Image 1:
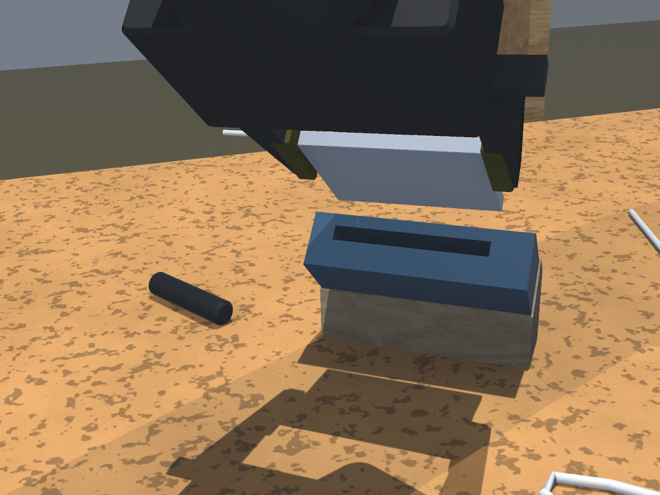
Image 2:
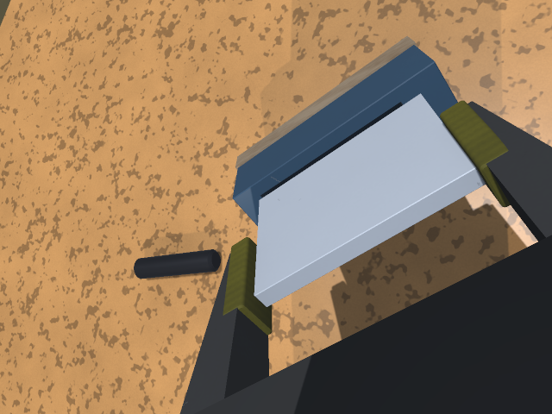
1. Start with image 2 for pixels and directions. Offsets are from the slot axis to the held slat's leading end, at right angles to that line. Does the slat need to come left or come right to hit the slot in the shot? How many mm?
Left, 2.7 mm
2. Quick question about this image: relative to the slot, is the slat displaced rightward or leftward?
It's displaced rightward.
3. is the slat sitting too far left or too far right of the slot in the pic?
too far right
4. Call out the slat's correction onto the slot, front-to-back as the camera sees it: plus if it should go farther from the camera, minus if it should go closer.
+9.6 mm
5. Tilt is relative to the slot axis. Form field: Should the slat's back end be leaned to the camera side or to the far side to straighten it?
The back end should be leaned 3° to the camera side.
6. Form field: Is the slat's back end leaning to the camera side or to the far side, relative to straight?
The back end leans 3° to the far side.
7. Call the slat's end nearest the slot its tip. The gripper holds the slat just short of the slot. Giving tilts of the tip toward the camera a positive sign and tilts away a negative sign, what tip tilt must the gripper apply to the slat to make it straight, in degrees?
-3°
